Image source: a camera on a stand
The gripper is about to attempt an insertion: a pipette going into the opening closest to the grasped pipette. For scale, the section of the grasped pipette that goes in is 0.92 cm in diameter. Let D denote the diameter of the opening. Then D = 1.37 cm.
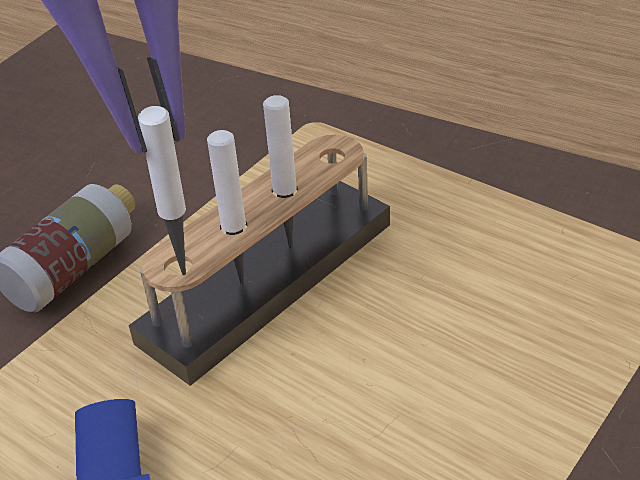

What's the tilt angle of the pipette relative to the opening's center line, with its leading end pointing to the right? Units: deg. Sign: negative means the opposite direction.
0

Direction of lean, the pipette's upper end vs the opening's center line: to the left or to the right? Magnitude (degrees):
0°

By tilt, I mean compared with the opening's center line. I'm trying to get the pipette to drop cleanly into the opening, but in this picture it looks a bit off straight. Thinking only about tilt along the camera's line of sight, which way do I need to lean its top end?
Away from the camera

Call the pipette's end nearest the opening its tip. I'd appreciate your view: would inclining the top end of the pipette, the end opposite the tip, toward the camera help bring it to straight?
No

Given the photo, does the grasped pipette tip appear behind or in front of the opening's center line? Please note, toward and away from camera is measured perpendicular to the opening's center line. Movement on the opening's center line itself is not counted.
In front

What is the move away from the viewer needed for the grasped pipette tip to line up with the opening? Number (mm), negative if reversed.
8
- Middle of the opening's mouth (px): (178, 265)
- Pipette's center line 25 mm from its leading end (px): (176, 235)
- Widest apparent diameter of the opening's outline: 29 px
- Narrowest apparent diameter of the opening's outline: 19 px
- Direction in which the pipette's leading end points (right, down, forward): [0.03, 0.71, 0.70]
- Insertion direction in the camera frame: [0.06, 0.75, 0.66]
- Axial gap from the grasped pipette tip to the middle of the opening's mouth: 1 mm
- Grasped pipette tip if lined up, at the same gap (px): (177, 263)
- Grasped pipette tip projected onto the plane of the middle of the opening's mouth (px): (184, 276)
